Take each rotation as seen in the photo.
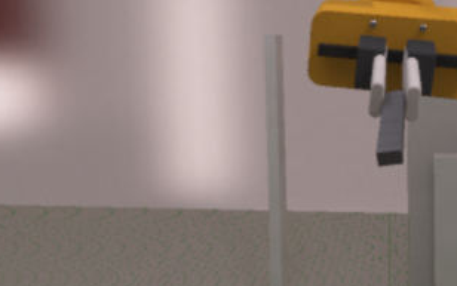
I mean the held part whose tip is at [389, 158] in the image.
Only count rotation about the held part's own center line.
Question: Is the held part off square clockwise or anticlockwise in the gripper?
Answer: Anticlockwise
